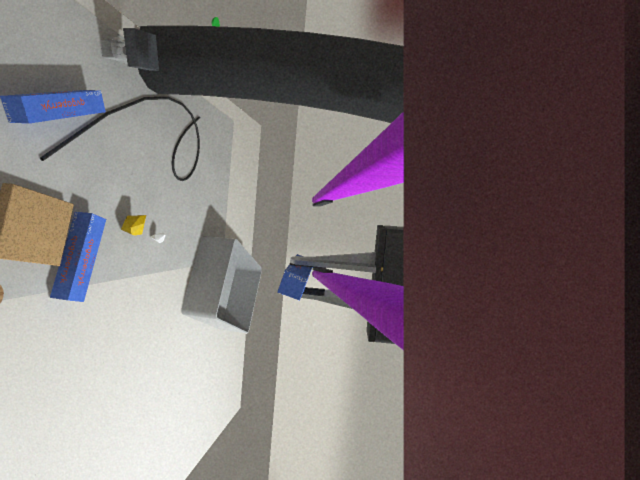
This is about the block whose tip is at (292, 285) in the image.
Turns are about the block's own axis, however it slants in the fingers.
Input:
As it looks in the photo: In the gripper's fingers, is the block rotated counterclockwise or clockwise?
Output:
clockwise

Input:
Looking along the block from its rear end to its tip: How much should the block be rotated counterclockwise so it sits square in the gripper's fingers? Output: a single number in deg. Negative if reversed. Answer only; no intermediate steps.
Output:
-15

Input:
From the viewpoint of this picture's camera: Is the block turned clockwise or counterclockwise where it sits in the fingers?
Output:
clockwise
